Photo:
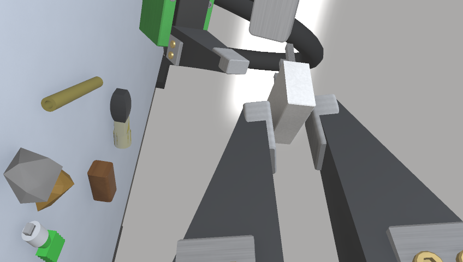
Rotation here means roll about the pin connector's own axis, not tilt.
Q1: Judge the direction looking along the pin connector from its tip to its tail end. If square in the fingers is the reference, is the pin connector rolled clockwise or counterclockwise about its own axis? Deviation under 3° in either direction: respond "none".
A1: counterclockwise
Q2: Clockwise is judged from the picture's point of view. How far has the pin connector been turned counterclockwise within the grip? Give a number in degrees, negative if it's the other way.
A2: -15.6
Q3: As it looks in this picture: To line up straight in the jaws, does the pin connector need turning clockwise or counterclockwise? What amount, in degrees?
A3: 15.6° counterclockwise
